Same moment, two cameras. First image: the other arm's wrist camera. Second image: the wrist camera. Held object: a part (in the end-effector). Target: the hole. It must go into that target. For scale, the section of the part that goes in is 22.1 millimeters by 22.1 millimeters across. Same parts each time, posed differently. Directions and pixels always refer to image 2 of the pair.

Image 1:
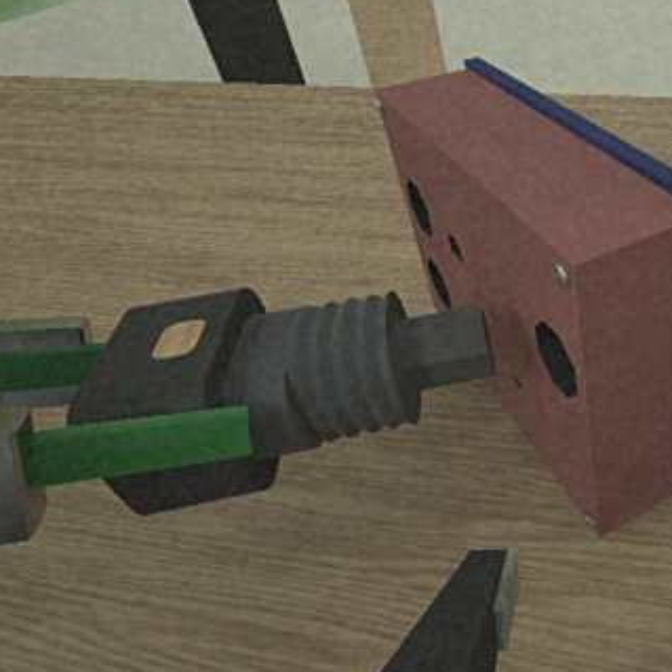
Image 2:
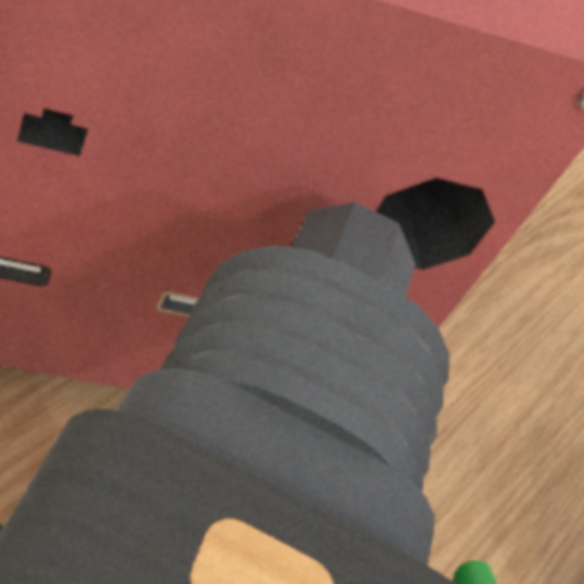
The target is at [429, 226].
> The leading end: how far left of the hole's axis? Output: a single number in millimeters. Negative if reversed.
15.4
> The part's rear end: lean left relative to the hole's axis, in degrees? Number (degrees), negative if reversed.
18
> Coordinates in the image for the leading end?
[353, 249]
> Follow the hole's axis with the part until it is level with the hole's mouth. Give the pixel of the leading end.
[344, 201]

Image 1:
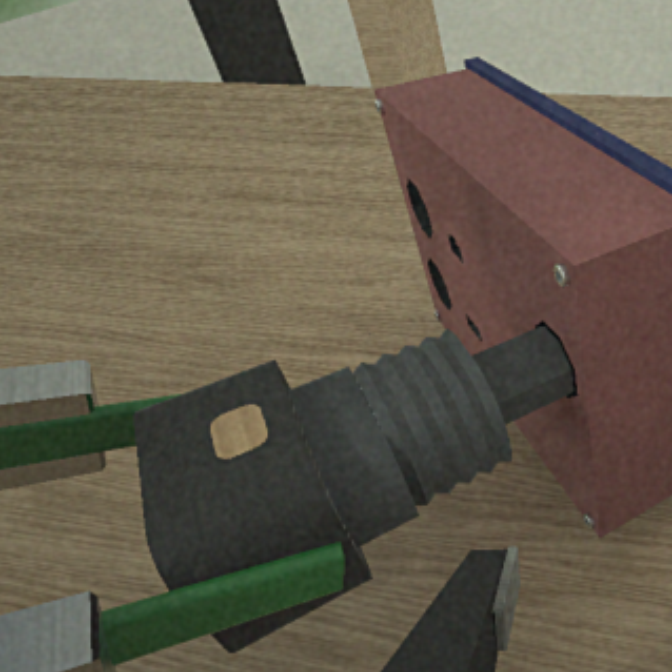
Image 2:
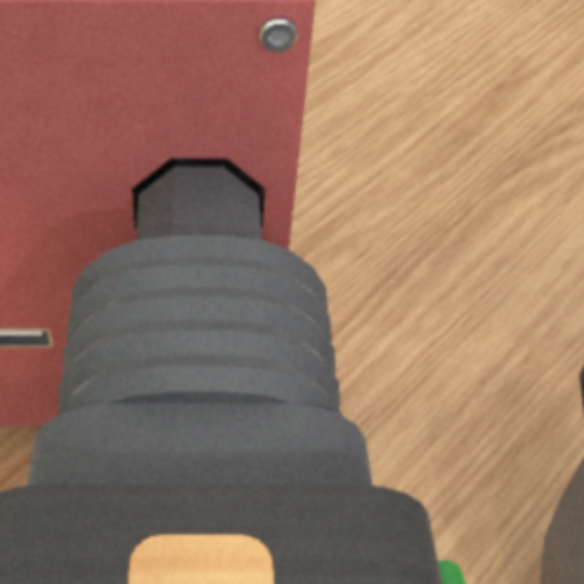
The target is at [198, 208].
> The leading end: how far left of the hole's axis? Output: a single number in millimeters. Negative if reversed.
0.0
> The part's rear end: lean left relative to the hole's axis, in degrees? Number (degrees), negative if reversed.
0
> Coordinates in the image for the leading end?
[198, 209]
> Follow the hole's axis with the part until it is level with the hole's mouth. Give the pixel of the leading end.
[198, 208]

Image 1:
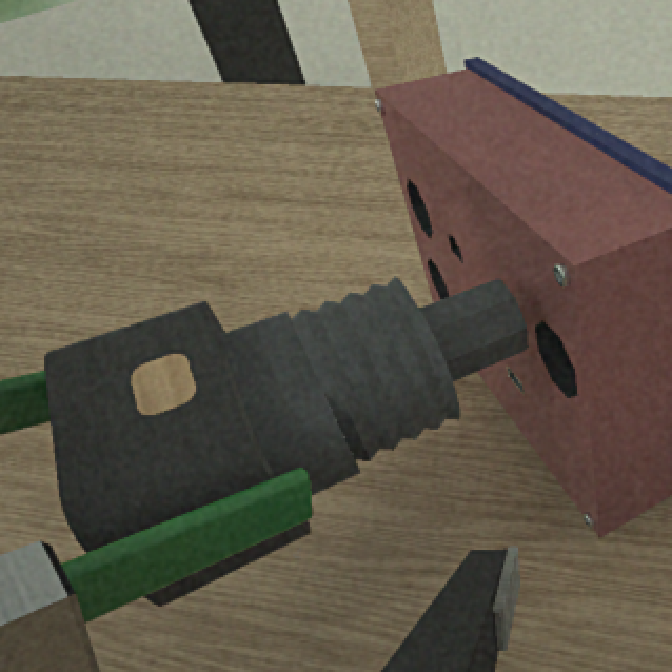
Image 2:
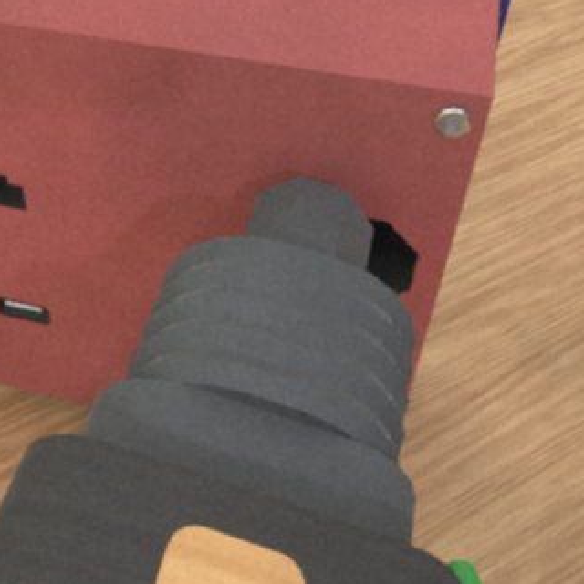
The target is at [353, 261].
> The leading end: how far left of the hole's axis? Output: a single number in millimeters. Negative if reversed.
9.8
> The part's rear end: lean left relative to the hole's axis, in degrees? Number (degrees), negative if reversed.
0
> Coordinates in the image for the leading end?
[310, 223]
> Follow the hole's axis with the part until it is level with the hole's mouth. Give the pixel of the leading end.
[317, 195]
